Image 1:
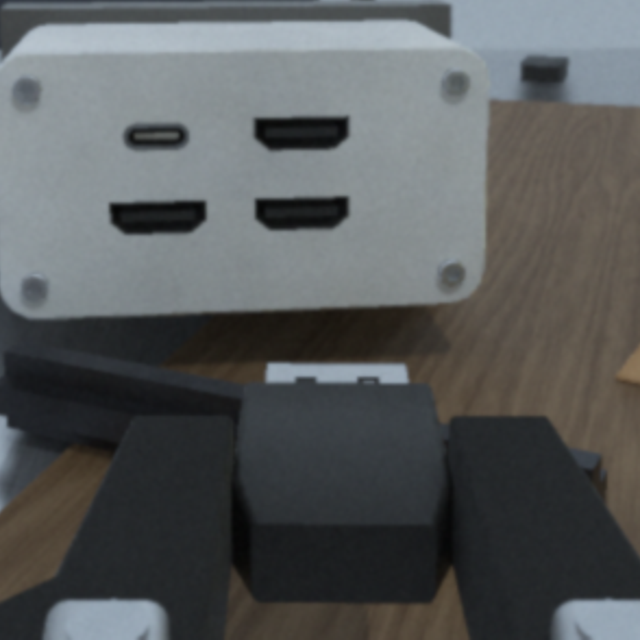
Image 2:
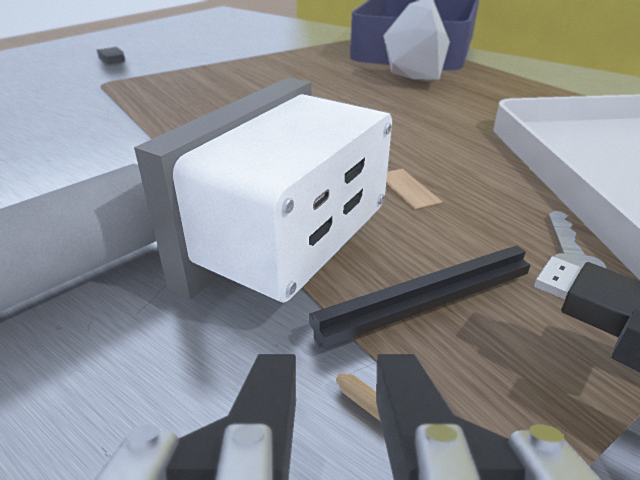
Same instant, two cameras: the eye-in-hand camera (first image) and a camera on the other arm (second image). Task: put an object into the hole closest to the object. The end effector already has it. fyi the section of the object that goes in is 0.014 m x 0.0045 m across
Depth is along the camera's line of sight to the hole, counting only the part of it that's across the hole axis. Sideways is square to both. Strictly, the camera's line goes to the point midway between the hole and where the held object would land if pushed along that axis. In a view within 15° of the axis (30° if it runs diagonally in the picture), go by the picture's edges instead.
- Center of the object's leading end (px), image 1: [336, 384]
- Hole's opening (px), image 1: [302, 213]
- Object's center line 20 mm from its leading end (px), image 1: [339, 474]
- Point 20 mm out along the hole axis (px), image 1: [318, 249]
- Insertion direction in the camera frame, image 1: [-0.11, -0.18, 0.98]
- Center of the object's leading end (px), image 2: [542, 272]
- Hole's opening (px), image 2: [353, 202]
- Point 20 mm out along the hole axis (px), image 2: [403, 218]
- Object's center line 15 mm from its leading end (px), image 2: [595, 294]
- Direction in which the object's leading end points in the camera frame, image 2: [-0.78, -0.38, 0.50]
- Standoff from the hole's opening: 67 mm
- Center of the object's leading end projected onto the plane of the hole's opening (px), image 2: [347, 209]
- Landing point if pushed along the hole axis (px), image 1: [275, 218]
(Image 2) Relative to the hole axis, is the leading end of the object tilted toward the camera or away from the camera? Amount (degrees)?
Away, 6°
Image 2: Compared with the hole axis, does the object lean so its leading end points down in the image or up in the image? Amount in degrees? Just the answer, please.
Up, 4°
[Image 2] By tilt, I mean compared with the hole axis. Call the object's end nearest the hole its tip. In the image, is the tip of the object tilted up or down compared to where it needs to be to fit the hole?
up
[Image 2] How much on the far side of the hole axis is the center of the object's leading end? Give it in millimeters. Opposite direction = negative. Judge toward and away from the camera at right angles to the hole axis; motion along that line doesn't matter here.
-3
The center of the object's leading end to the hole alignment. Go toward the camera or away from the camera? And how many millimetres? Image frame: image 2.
Away, 3 mm
